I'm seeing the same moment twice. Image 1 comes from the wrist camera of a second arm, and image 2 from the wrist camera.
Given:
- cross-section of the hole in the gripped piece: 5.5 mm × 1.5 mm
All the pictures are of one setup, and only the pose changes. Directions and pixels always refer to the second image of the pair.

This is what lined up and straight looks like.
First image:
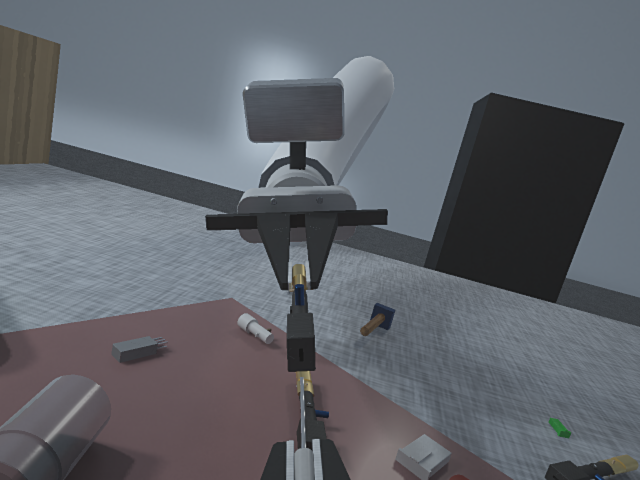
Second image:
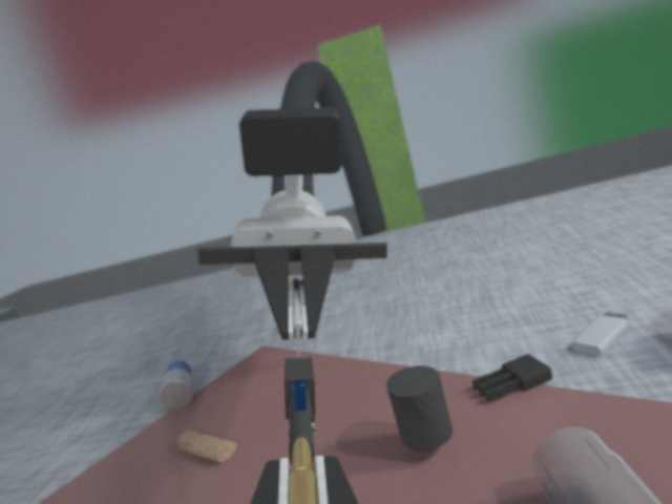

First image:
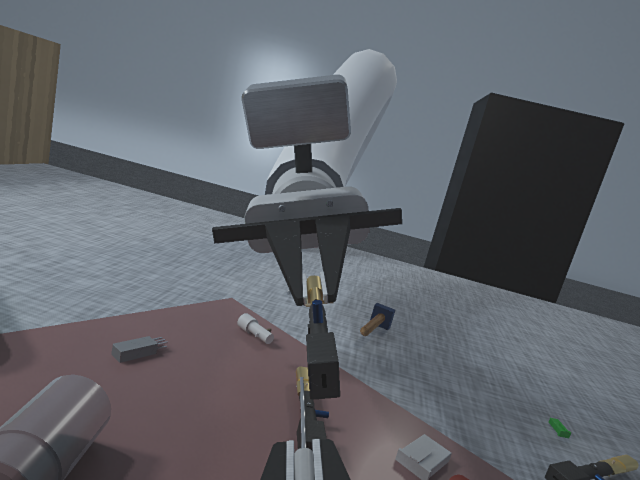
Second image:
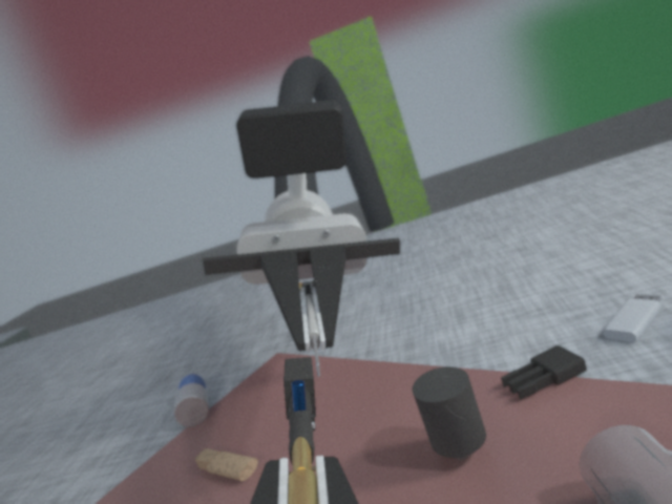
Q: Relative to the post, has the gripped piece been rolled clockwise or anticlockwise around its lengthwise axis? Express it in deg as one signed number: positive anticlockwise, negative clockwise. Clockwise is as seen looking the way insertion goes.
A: -2.2

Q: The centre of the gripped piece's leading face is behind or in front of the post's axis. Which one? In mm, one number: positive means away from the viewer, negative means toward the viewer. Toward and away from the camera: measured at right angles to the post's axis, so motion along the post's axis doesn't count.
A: +0.5

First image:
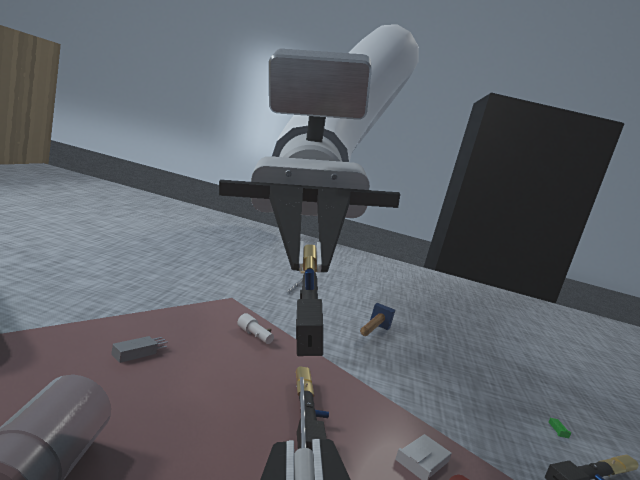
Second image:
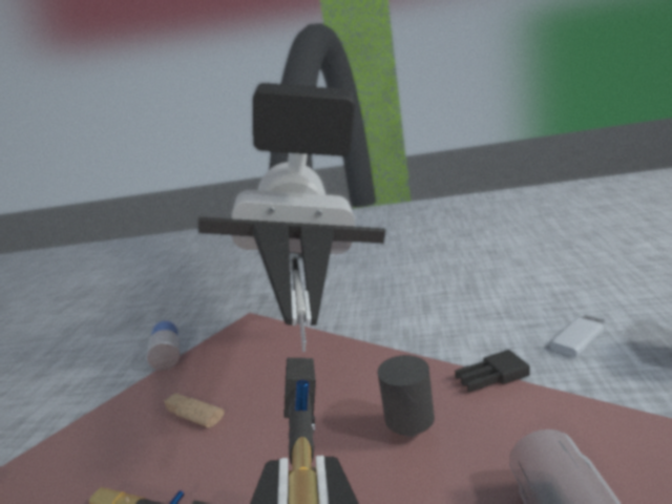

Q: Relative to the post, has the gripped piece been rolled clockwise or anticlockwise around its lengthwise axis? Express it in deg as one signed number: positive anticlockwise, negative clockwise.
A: +0.5

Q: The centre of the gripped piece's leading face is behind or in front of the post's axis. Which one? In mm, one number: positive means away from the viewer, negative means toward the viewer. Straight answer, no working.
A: -1.3

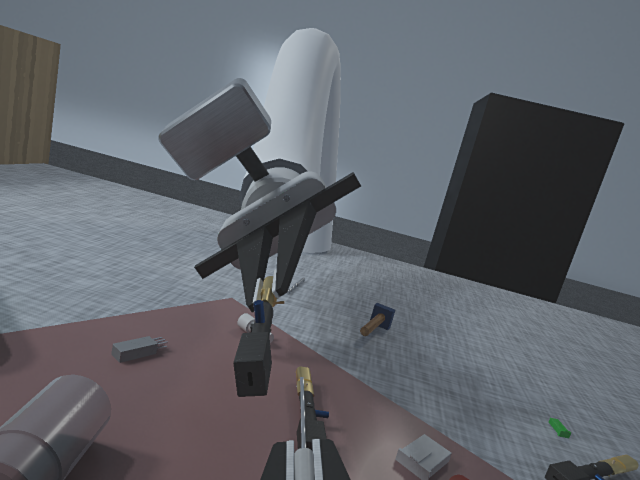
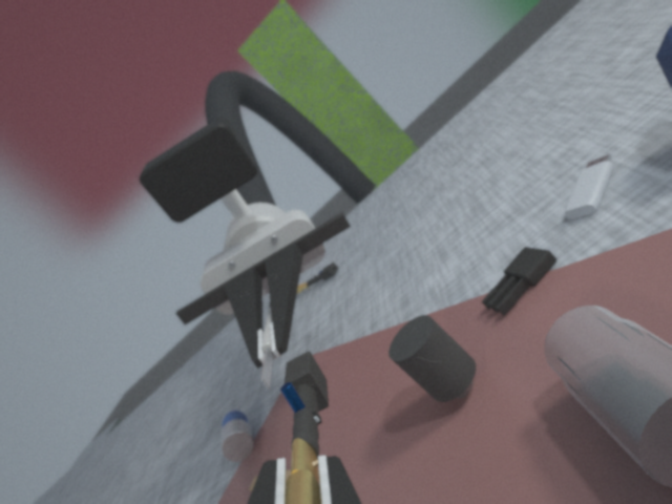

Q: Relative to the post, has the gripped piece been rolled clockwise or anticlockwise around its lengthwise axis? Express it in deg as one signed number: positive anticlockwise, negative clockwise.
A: -1.9

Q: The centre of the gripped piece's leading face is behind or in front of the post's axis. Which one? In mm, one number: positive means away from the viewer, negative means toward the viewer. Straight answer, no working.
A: -8.1
